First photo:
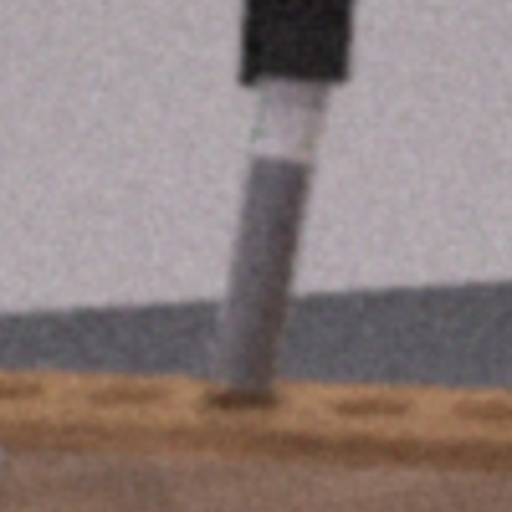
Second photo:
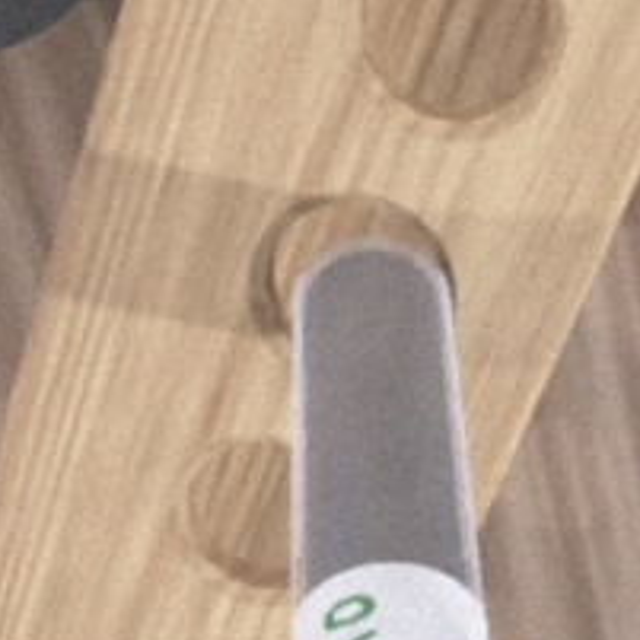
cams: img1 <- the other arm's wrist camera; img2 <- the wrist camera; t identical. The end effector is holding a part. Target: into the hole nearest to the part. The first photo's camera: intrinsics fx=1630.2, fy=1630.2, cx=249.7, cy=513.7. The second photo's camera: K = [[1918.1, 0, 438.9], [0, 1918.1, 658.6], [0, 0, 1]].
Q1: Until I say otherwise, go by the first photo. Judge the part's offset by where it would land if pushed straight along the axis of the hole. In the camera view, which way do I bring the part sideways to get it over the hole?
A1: To the right
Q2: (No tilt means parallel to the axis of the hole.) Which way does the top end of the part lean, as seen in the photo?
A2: Right
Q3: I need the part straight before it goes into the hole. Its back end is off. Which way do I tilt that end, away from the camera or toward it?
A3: Toward the camera.
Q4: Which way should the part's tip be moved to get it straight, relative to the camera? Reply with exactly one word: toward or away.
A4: away
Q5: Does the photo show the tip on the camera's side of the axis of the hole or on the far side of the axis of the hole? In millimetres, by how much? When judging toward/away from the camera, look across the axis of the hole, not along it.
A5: Far side, 2 mm
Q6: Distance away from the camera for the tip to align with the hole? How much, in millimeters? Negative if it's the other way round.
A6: -2
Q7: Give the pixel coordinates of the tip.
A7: (241,389)
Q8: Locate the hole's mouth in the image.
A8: (245,399)
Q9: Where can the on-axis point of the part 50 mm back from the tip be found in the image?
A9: (290,108)
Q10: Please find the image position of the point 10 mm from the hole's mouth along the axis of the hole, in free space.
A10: (245,343)
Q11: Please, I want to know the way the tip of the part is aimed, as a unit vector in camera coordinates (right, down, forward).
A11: [-0.17, 0.98, 0.11]
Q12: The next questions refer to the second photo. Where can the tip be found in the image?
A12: (370,297)
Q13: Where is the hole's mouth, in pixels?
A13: (352,294)
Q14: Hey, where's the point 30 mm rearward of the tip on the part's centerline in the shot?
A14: (383,535)
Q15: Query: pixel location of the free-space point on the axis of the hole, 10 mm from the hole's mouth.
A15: (335,341)
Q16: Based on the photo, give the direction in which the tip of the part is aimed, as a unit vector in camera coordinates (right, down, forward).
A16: [-0.06, -0.68, 0.73]
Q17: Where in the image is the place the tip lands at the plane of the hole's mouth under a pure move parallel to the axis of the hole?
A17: (373,290)
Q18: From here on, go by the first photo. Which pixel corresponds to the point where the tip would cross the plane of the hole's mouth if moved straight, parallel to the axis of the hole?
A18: (241,397)
